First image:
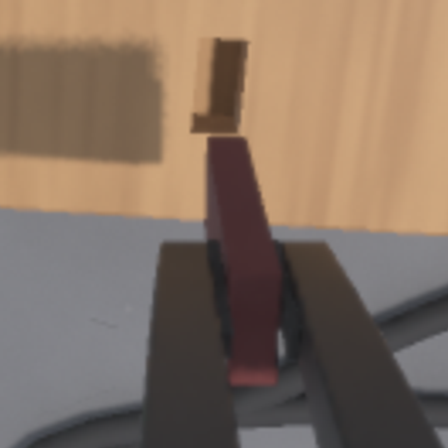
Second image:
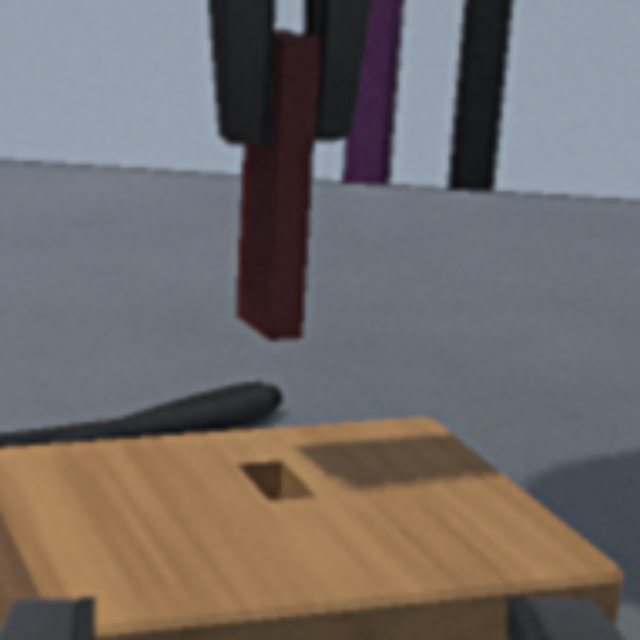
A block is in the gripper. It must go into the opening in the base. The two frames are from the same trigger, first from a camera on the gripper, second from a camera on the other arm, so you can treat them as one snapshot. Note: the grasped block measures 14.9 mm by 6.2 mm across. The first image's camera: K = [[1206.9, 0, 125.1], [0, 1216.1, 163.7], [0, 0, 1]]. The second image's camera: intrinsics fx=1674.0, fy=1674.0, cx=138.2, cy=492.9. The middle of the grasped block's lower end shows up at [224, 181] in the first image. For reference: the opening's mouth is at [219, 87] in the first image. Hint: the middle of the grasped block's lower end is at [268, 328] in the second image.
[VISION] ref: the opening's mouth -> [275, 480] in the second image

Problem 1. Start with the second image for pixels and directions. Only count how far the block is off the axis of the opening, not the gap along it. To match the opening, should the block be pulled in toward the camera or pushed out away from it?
Pulled in

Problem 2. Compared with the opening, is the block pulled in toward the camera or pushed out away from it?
Pushed out

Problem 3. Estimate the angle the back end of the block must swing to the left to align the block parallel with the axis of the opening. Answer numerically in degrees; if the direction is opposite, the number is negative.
0

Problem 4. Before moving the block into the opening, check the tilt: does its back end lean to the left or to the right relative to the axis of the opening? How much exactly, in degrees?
0°

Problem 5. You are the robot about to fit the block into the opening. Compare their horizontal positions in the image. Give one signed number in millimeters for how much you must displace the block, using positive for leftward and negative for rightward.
-3 mm

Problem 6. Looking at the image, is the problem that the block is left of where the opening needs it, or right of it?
It's left of it.
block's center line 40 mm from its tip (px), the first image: [247, 299]
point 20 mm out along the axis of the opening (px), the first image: [227, 125]
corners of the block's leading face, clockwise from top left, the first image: [206, 136], [246, 136], [242, 224], [204, 224]
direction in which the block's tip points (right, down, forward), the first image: [0.01, -0.36, 0.93]
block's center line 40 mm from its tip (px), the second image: [280, 88]
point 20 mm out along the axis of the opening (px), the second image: [281, 368]
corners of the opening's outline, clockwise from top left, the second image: [235, 464], [282, 460], [317, 497], [268, 501]
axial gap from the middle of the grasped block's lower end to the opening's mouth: 25 mm
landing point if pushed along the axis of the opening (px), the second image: [261, 464]
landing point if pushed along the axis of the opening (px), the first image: [214, 129]

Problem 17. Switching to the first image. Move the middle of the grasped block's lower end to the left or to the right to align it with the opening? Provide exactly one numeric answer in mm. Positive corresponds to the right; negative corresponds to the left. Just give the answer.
2

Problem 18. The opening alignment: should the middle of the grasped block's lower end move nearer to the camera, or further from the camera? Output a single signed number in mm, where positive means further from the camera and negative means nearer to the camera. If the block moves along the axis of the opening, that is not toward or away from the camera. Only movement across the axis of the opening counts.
-7
